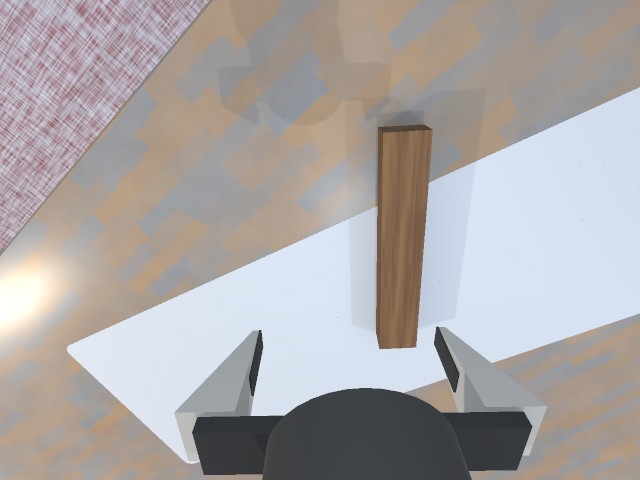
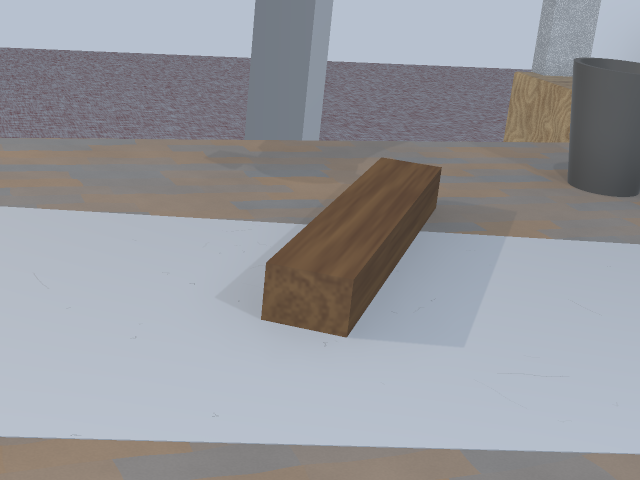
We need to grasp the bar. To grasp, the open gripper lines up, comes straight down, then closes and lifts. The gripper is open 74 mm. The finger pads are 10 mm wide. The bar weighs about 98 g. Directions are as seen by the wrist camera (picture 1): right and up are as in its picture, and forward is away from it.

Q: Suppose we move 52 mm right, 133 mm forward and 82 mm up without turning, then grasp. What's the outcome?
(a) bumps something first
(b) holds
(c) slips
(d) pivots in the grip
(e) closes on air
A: b

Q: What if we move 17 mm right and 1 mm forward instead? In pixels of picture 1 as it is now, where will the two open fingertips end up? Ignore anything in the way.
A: (301, 337) and (473, 334)

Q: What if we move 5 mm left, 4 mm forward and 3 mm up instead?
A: (252, 328) and (421, 325)
